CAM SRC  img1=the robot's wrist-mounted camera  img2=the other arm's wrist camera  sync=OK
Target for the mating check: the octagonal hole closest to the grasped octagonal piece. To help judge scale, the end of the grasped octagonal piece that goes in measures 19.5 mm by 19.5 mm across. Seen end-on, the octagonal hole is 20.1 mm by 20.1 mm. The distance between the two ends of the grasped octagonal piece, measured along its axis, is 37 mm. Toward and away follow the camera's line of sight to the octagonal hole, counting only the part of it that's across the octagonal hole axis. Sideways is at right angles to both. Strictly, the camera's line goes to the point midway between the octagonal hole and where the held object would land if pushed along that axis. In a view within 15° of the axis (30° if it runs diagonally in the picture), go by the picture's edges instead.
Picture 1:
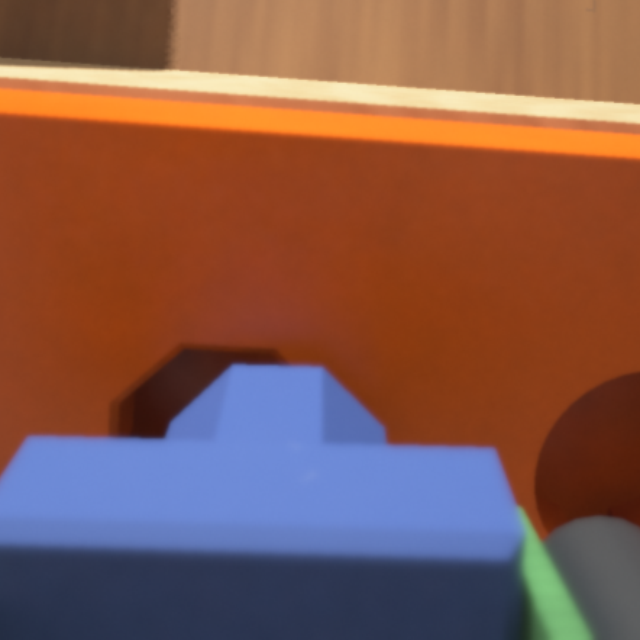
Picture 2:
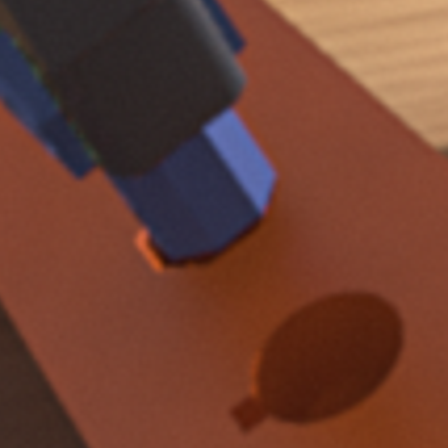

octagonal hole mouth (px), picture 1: (220, 453)
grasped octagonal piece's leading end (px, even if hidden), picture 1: (277, 463)
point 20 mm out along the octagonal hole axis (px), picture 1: (212, 567)
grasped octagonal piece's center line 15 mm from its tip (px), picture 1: (268, 553)
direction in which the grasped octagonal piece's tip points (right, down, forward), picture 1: [0.05, -0.21, 0.98]
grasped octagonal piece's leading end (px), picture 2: (213, 208)
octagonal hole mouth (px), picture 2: (205, 212)
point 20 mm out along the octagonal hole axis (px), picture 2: (144, 119)
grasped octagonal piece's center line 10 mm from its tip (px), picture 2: (180, 160)
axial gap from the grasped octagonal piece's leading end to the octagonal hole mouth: 4 mm
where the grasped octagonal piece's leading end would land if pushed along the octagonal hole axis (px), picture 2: (224, 224)
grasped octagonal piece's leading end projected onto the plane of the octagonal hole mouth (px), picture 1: (276, 446)
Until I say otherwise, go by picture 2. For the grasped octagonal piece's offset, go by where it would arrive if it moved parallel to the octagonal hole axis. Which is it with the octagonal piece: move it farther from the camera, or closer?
Move it farther from the camera, 5 mm.
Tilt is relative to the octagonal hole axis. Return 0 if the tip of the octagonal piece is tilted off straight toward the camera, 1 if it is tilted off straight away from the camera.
0
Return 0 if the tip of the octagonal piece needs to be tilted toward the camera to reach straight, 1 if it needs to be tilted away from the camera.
1
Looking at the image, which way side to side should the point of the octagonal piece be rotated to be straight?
Left
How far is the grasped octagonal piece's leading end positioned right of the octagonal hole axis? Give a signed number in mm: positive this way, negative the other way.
+1
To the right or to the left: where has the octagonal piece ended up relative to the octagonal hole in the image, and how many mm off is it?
To the right, 1 mm
